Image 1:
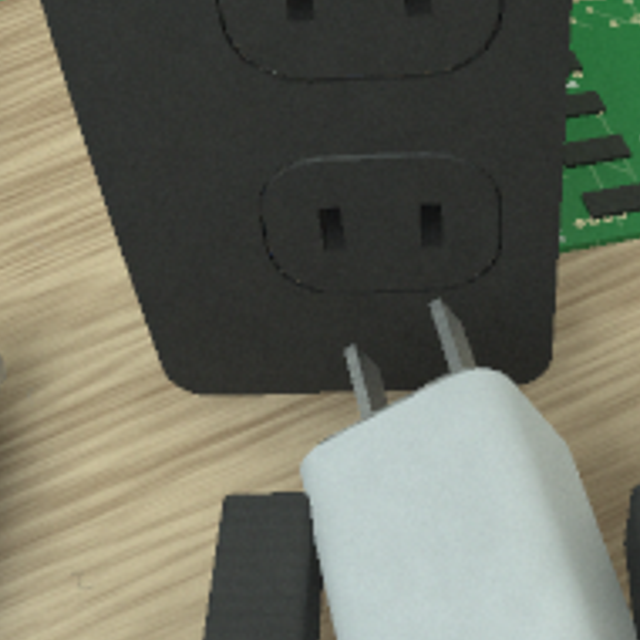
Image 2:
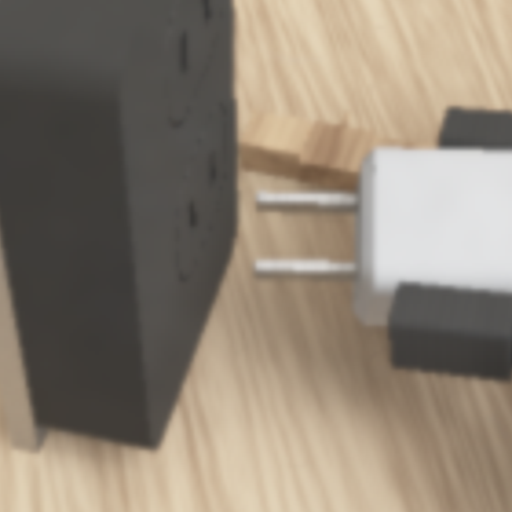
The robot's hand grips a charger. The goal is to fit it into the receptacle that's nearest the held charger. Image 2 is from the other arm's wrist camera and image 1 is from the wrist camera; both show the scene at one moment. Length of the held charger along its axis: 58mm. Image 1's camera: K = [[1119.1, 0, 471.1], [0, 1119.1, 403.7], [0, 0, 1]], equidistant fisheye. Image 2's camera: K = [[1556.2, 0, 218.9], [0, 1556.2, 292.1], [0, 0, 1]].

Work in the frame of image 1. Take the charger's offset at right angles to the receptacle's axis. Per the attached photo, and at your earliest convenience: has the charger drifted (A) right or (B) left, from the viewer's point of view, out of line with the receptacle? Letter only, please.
A
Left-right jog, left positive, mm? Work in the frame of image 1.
3 mm
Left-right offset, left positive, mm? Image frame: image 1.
-3 mm
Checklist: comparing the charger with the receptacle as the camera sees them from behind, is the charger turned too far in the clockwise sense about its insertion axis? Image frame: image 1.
No
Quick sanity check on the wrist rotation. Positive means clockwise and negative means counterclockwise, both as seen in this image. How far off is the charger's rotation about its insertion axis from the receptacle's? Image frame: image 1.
-25°
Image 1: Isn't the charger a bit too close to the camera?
No
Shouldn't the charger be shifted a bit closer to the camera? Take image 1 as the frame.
Yes
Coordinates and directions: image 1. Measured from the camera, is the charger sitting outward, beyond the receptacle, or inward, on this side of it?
Outward
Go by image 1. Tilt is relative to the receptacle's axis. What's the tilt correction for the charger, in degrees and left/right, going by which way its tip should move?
13° right
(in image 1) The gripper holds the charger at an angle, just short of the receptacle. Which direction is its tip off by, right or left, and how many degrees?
Left, 13 degrees
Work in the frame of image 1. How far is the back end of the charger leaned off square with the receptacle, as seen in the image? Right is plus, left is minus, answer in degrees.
13°
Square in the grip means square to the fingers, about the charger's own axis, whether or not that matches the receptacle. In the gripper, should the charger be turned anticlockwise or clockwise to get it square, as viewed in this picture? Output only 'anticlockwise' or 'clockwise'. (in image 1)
clockwise
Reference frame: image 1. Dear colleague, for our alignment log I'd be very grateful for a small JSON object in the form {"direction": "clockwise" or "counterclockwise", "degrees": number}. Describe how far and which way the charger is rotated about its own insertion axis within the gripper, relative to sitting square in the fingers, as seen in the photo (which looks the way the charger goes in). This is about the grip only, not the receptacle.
{"direction": "counterclockwise", "degrees": 25}
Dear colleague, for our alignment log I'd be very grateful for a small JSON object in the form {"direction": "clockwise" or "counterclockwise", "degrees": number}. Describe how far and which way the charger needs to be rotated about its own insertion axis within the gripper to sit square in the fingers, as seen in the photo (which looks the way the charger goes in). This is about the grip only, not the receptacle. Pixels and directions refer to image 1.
{"direction": "clockwise", "degrees": 25}
